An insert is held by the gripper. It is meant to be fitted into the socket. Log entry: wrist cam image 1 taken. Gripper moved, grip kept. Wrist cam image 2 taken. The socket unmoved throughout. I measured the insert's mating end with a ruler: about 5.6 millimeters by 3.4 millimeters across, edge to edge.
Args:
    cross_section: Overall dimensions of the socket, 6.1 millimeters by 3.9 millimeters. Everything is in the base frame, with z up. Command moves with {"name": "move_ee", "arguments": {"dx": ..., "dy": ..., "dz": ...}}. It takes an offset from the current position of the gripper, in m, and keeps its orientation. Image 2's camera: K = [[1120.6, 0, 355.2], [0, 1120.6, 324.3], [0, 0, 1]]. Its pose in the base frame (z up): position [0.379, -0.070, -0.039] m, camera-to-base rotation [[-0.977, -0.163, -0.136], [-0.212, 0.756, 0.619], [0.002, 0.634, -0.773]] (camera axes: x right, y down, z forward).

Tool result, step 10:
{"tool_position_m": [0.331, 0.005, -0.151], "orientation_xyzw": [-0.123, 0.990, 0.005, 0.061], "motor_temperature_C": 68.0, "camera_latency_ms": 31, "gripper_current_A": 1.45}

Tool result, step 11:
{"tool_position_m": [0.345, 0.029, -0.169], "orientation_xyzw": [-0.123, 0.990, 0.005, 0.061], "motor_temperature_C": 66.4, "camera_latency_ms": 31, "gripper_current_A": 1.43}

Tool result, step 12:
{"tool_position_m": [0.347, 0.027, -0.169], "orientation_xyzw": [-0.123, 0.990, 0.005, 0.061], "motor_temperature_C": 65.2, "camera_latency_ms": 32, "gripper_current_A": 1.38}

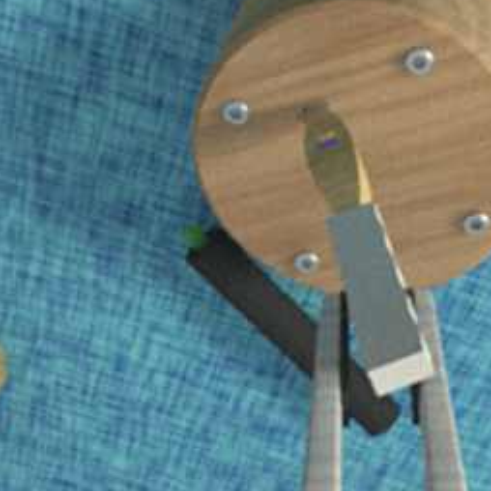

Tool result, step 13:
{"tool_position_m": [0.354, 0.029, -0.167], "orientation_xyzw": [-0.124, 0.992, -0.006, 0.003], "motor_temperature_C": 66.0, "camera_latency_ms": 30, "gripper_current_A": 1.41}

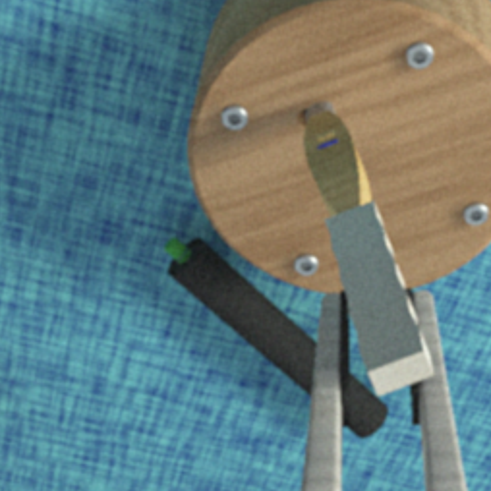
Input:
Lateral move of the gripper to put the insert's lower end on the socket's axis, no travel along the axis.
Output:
{"name": "move_ee", "arguments": {"dx": 0.001, "dy": 0.002, "dz": 0.000}}
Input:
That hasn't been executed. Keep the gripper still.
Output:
{"name": "move_ee", "arguments": {"dx": 0.000, "dy": 0.000, "dz": 0.000}}
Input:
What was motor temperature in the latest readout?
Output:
66.0 C
